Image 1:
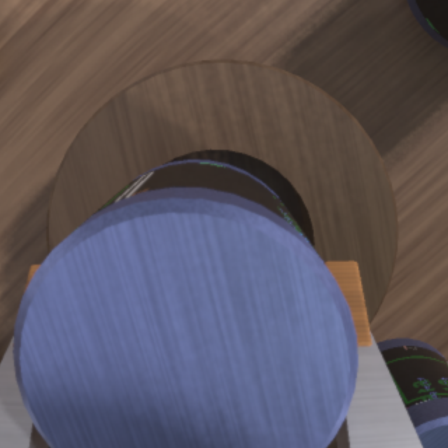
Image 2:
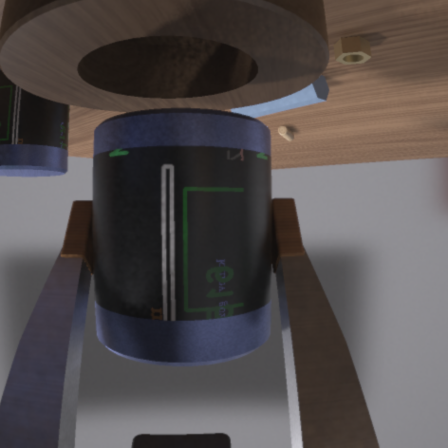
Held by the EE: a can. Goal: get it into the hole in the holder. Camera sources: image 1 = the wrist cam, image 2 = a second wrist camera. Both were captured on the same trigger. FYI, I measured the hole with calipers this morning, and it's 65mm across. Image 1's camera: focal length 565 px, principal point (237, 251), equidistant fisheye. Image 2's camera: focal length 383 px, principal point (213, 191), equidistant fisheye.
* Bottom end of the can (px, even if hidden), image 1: (196, 264)
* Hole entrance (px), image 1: (215, 249)
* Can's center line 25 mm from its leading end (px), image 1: (193, 291)
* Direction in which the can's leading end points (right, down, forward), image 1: [-0.04, -0.25, 0.97]
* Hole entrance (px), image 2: (167, 73)
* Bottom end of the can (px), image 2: (182, 128)
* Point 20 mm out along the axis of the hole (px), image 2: (167, 127)
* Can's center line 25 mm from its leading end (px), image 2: (182, 200)
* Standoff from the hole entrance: 20.4 mm
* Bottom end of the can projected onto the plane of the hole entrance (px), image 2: (182, 74)
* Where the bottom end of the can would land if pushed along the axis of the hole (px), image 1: (199, 247)
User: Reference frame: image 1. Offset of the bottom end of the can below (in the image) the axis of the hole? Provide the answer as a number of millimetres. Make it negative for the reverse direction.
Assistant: -0.5
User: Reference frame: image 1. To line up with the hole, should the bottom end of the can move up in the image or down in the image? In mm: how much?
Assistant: Down, 0.5 mm
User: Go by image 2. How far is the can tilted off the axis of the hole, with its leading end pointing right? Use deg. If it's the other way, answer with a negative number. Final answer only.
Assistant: 0.6
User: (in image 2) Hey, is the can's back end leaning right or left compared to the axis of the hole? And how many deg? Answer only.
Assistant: Left, 0.6°
